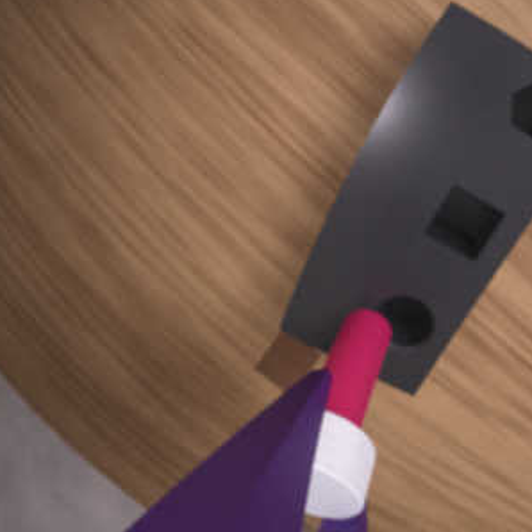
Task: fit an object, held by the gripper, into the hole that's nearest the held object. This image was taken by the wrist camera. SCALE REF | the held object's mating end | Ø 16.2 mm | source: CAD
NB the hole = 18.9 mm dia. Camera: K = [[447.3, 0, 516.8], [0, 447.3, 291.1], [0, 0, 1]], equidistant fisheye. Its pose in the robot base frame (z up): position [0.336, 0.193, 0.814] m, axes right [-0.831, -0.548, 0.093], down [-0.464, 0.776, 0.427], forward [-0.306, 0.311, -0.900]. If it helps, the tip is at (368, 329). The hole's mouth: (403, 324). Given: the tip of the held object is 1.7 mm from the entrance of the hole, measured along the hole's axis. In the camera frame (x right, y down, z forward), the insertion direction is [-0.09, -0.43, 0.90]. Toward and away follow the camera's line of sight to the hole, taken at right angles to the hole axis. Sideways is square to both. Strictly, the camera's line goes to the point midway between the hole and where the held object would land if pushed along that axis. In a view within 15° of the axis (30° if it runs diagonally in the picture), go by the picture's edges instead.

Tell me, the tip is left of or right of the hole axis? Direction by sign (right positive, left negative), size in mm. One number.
-11
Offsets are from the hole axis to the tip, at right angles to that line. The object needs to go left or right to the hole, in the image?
Right
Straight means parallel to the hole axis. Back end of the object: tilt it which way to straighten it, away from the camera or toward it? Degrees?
Toward the camera, 11°
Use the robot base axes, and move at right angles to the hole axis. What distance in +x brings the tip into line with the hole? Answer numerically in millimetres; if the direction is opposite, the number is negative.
-10
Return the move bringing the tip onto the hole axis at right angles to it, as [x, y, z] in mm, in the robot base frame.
[-9.6, -7.0, 0.0]
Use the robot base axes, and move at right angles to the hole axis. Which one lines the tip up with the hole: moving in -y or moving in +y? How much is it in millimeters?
-y, 7 mm
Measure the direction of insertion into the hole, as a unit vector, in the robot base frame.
[0.00, 0.00, -1.00]
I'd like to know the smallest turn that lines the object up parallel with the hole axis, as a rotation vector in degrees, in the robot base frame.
[11, 0, 0]
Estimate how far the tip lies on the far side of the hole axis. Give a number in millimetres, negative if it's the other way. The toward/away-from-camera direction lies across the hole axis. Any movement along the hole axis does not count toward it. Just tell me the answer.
5
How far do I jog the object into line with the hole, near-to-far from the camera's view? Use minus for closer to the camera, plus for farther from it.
-5 mm
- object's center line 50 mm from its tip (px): (319, 454)
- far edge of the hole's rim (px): (395, 346)
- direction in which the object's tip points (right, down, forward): [0.01, -0.57, 0.82]
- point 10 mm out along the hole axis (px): (399, 340)
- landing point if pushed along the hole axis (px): (369, 326)
